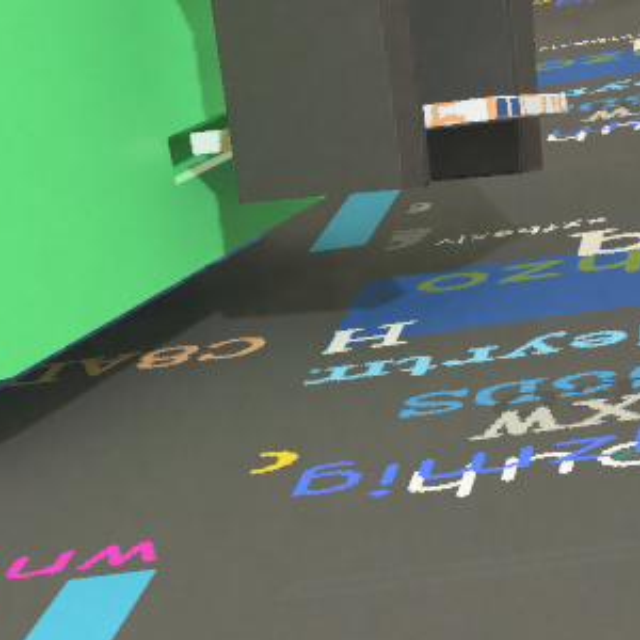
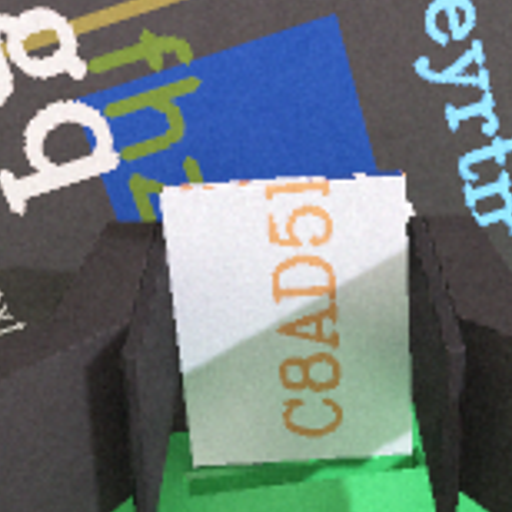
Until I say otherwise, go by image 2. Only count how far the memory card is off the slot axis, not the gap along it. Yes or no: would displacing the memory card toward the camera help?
Yes
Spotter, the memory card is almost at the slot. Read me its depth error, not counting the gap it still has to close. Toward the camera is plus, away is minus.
-0.7 mm
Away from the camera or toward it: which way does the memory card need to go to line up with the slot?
toward
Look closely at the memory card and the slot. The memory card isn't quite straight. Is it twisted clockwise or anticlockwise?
clockwise
